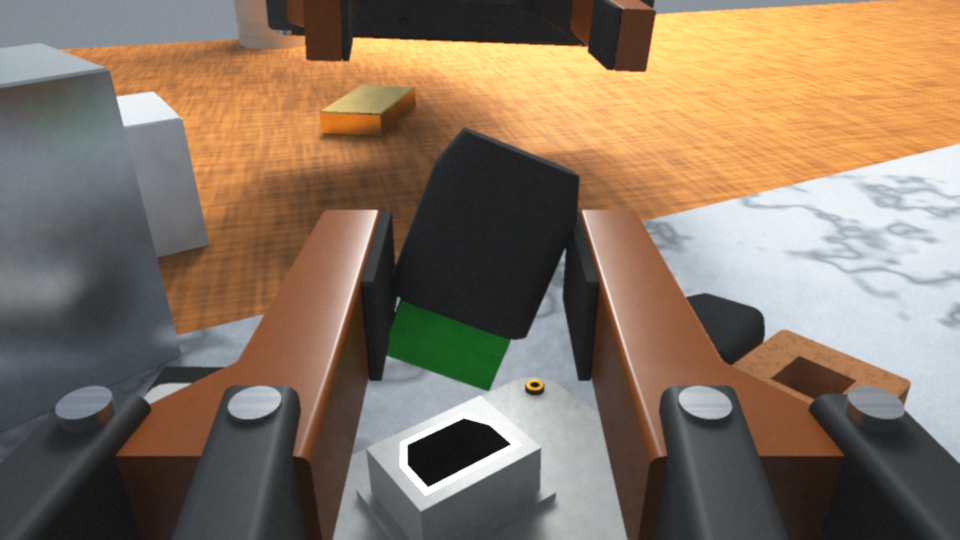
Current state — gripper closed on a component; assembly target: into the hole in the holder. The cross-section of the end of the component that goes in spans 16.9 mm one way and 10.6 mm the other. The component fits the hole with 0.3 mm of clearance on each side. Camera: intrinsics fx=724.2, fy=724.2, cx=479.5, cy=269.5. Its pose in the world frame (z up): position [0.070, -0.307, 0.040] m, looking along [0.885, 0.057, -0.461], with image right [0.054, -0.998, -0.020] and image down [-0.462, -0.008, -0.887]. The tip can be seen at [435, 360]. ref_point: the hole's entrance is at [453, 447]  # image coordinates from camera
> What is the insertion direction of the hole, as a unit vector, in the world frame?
[0.00, 0.00, -1.00]
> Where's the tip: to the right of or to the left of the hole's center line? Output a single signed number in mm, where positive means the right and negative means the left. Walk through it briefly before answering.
Tip at [435, 360], hole at [453, 447]
Gap along the axis ≈ 22.1 mm
Pushed straight in, it lands at [442, 469]
Its miss has a component of 12.3 px to the left
Scale that way ≈ 5.86 px/mm
Offset = 12.3 / 5.86 = 2.1 mm
Answer: -2.1
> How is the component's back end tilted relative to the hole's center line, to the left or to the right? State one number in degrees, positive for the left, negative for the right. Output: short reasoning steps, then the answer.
Tip at [435, 360]
30 mm back along its center line: [509, 178]
If it were straight, that would be at [425, 175]
The difference has a component of 86.5 px to the right
At about 7.16 px/mm, that's 86.5 / 7.16 = 12.1 mm
Its back end leans asin(12.1 / 30) = 24° that way, so its tip points to the left
Answer: -24
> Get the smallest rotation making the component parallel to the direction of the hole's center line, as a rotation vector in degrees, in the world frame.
[-22, -14, 0]
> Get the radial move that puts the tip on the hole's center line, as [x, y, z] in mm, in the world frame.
[5.4, -1.4, 0.0]
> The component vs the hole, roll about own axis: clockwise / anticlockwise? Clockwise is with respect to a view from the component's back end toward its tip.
Clockwise
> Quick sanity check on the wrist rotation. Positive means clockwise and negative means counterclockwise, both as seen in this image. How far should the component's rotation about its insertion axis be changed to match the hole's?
-36°
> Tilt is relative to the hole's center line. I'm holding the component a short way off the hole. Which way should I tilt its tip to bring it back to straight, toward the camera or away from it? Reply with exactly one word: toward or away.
away
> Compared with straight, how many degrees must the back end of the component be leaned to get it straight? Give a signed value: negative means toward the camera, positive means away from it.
-12°
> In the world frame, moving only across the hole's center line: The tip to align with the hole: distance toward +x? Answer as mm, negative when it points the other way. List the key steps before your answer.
Move to the right ≈ 2.1 mm, along [0.13, -0.99, 0.00]
Move further from the camera ≈ 5.2 mm, along [0.99, 0.13, 0.00]
x: 2.1 × 0.13 + 5.2 × 0.99 = 5.4 mm
Answer: 5.4
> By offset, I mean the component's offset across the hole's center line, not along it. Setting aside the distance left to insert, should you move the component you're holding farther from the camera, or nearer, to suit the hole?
Farther
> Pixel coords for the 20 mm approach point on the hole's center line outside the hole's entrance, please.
[448, 351]
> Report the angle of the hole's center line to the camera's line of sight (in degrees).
49°
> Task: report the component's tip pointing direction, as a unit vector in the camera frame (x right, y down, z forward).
[-0.37, 0.90, 0.22]
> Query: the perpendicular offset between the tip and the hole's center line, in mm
5.6 mm
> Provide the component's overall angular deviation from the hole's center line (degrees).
26°
